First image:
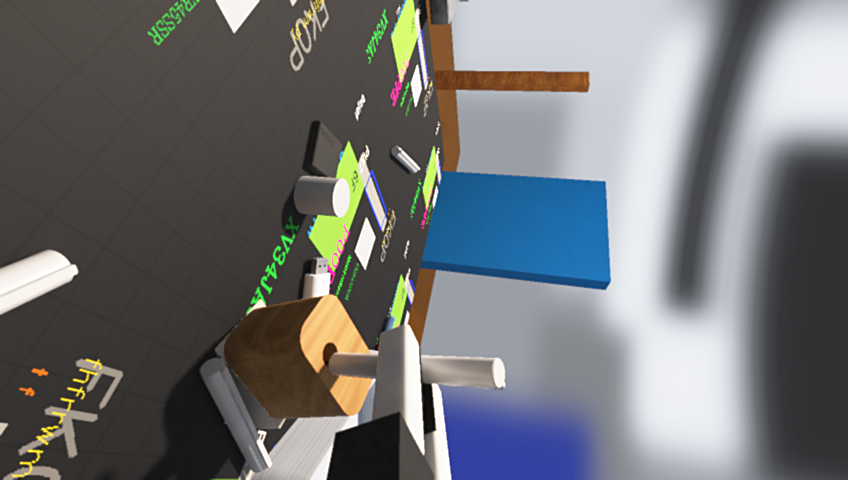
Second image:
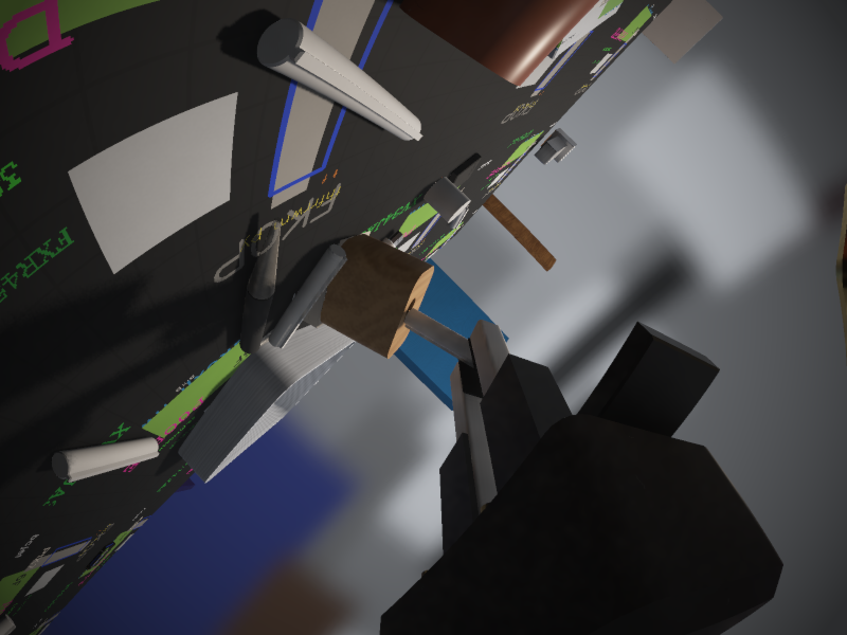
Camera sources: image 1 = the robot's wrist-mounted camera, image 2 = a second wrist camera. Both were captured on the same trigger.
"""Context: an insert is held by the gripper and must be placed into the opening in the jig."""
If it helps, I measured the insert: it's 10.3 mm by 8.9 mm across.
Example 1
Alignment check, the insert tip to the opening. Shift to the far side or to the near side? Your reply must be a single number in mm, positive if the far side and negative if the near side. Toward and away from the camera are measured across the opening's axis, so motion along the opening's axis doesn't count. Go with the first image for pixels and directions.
-2.3
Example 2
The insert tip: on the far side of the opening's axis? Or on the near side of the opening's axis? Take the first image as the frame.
Far side
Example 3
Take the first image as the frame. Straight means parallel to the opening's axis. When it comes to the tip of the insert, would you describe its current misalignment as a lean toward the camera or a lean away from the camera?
Away
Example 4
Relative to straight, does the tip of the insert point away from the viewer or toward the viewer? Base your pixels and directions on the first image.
away
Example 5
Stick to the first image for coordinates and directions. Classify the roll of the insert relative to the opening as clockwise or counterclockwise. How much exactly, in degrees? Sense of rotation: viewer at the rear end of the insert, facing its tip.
Clockwise, 3.2°
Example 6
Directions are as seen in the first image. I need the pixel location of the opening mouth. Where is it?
(330, 354)
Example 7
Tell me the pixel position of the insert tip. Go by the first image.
(336, 363)
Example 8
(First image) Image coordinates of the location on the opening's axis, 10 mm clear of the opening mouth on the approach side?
(350, 352)
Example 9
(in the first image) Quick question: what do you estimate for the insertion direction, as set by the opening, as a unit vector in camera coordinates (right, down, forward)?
[-0.90, 0.21, 0.38]
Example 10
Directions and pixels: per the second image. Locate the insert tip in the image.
(409, 315)
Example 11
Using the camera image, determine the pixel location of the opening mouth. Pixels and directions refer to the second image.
(410, 307)
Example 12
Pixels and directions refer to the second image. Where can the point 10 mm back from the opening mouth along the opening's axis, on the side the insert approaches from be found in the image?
(429, 316)
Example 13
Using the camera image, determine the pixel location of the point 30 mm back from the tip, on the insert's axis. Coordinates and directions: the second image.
(461, 346)
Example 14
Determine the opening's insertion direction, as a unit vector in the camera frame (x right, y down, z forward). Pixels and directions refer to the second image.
[-0.88, -0.45, 0.14]
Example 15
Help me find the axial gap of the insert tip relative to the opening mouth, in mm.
0.9 mm
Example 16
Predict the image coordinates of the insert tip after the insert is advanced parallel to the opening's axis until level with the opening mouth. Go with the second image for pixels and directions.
(407, 314)
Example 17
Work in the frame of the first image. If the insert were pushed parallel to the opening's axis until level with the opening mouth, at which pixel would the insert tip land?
(334, 363)
